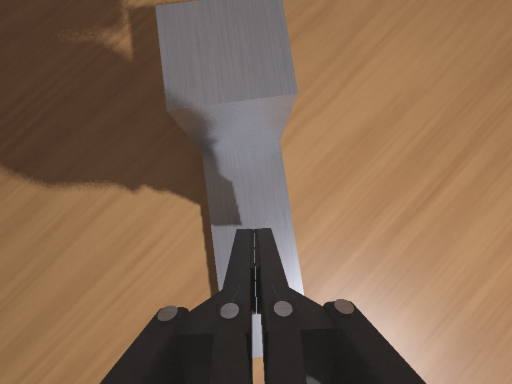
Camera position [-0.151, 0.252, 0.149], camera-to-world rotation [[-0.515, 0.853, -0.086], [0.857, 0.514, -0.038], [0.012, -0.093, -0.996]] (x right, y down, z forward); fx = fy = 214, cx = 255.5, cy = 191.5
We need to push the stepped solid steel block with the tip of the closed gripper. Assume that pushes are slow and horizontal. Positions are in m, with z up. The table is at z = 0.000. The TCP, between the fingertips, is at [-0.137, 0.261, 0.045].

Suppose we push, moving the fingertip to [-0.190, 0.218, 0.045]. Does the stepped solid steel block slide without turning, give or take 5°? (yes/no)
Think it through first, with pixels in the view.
The push goes from [254, 248] to [235, 111].
In the view, it goes mostly up.
The center of mass is at [242, 160]. Projected to the push's height, it's at [241, 151].
The push's line passes through the center of mass.
Pushing up, through the center of mass, slides it with almost no turn.
Answer: yes

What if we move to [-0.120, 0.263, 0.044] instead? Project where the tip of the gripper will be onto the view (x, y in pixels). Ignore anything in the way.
[238, 282]

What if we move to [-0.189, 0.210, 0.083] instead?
[203, 45]

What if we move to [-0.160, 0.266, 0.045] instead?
[286, 210]

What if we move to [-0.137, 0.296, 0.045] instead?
[318, 287]

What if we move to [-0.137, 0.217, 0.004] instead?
[197, 203]
